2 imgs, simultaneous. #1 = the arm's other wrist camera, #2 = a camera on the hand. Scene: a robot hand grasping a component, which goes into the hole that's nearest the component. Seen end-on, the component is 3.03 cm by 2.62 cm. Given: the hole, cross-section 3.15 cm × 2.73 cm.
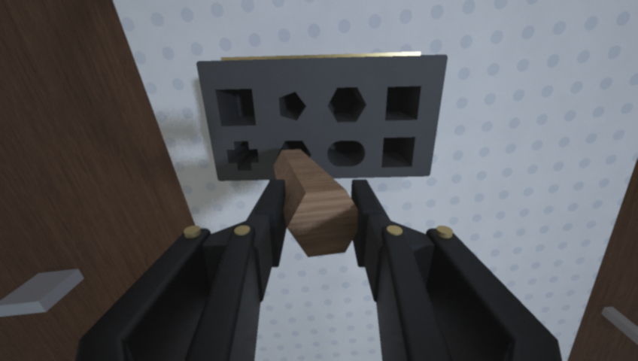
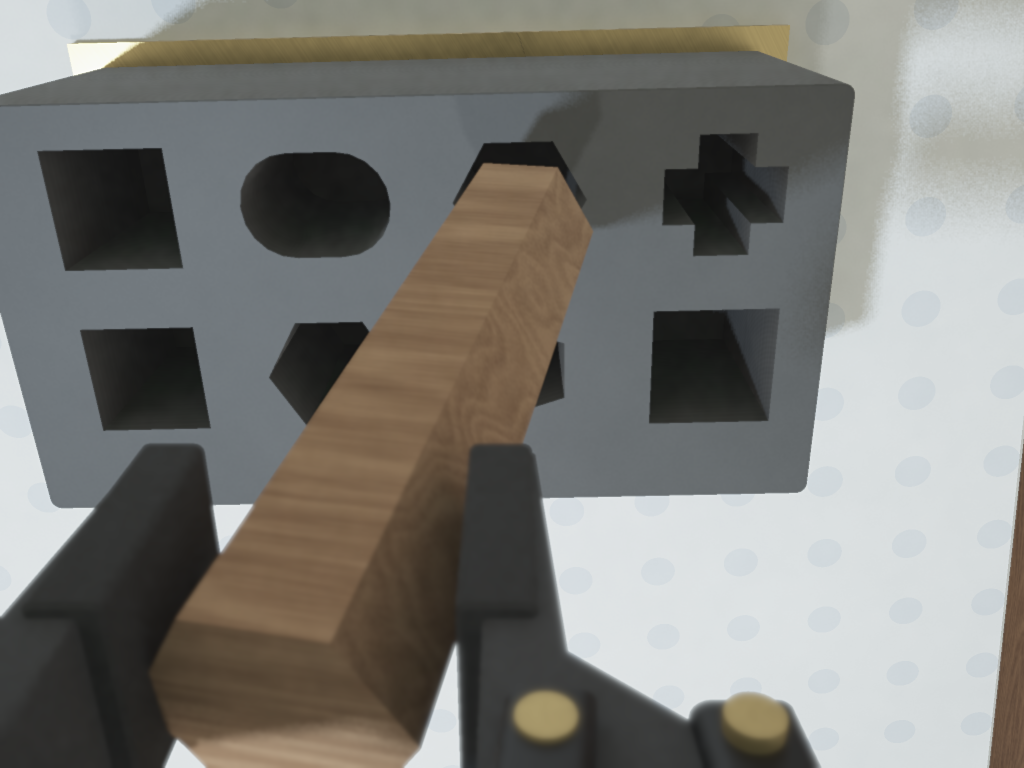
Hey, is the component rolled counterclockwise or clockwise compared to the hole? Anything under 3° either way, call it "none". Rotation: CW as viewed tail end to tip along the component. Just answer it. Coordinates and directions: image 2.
none

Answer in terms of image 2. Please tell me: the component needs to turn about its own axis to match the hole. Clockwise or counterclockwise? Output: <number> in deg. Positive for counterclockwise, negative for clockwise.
1.4

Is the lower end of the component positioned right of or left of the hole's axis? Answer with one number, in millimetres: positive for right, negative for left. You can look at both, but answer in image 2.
0.1

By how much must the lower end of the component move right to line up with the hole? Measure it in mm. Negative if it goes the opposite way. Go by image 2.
-0.1

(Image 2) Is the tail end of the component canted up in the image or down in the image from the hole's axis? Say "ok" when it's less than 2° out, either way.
down

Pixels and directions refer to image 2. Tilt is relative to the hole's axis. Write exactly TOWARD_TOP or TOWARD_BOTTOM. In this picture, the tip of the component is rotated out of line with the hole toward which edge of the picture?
TOWARD_TOP

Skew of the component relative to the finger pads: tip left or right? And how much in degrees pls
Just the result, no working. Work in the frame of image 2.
11.8° right

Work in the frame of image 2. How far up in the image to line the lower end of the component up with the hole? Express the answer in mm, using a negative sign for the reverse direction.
-0.9

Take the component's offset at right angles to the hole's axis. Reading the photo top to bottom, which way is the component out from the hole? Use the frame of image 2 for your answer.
Toward the top
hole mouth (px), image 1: (294, 155)
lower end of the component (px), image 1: (291, 165)
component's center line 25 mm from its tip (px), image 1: (295, 171)
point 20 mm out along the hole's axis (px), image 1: (292, 161)
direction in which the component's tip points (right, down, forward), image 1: [-0.21, -0.23, 0.95]
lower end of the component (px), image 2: (521, 226)
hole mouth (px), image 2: (519, 201)
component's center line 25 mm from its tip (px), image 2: (494, 279)
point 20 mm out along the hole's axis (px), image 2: (520, 223)
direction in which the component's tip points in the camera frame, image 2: [0.21, -0.54, 0.82]
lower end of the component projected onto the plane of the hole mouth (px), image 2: (520, 197)
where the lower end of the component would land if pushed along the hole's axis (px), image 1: (294, 156)
